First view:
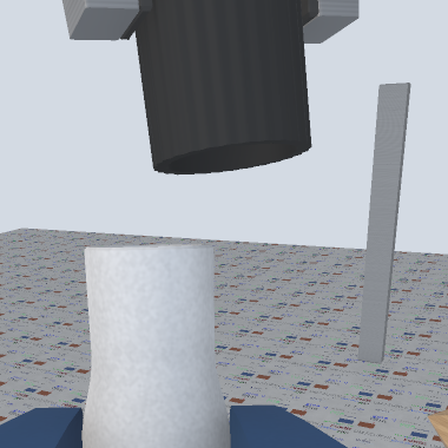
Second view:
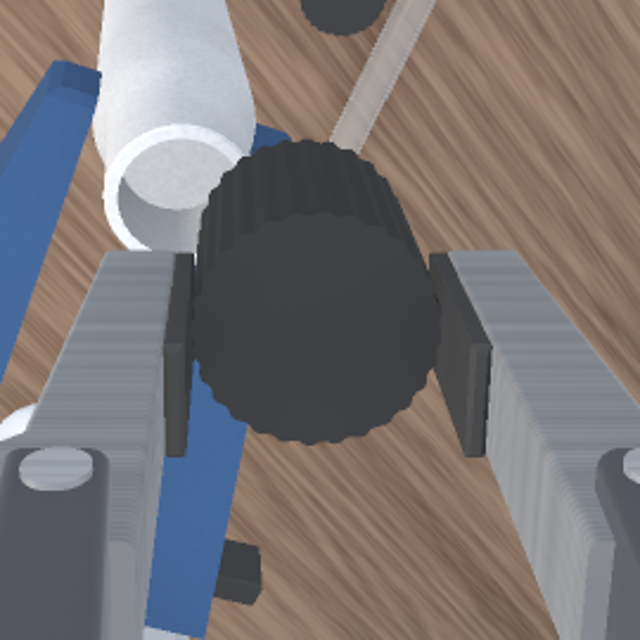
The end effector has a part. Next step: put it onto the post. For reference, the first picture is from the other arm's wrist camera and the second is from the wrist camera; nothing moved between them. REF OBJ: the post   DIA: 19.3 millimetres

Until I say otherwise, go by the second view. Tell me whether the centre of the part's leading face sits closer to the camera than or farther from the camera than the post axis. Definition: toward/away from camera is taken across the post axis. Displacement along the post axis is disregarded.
farther
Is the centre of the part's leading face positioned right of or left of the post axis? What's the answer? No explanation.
right
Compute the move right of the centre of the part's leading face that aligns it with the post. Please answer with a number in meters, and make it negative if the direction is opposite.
-0.013
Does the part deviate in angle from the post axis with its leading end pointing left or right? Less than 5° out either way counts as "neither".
neither
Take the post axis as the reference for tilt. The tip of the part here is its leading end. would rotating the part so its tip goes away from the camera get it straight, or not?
no
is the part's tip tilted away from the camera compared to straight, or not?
yes
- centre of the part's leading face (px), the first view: [231, 159]
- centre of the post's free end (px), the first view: [149, 245]
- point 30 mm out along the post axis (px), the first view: [140, 16]
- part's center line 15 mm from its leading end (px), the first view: [220, 49]
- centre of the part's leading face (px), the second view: [301, 238]
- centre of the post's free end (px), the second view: [180, 198]
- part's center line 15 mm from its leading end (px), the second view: [309, 285]
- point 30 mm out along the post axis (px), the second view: [190, 310]
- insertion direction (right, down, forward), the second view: [-0.08, -0.38, 0.92]
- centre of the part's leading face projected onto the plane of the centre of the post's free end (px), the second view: [289, 197]
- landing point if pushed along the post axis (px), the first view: [231, 243]
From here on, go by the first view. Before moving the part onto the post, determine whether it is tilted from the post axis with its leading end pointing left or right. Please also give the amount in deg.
6° right
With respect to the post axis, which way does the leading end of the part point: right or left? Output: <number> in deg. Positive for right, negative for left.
6
